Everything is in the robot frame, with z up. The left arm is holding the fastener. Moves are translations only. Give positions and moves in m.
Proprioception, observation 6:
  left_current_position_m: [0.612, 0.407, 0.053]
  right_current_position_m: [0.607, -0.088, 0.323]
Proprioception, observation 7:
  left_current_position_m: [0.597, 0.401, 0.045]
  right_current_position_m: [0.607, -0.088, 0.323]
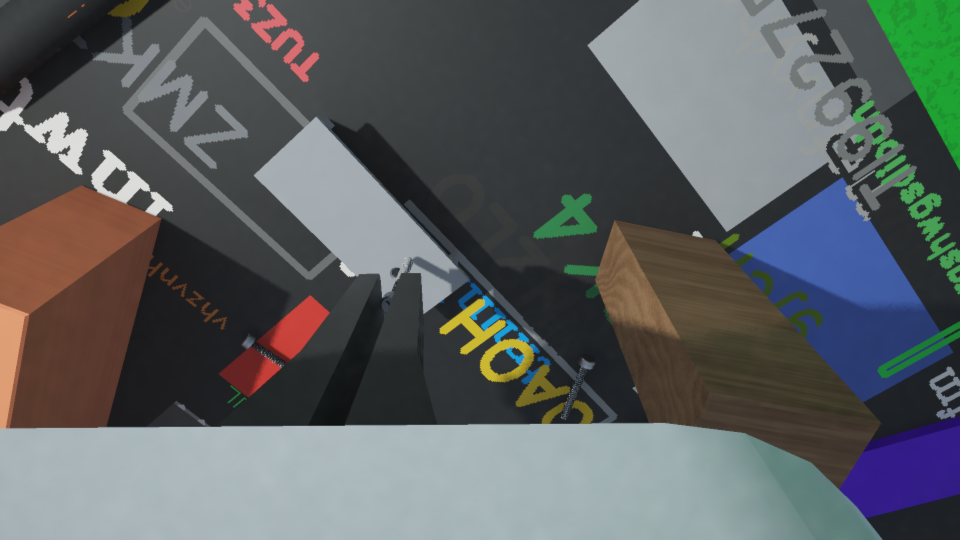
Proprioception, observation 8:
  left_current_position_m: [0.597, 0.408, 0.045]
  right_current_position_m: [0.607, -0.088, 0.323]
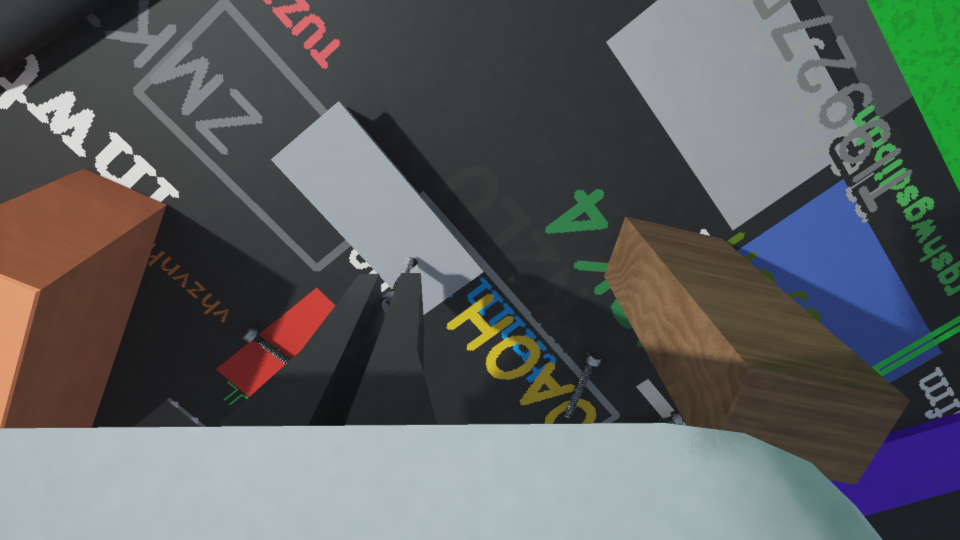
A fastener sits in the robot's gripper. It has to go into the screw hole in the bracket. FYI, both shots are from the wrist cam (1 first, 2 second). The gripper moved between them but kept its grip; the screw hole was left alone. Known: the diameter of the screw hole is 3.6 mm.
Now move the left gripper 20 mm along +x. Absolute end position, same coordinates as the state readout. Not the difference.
[0.617, 0.408, 0.045]
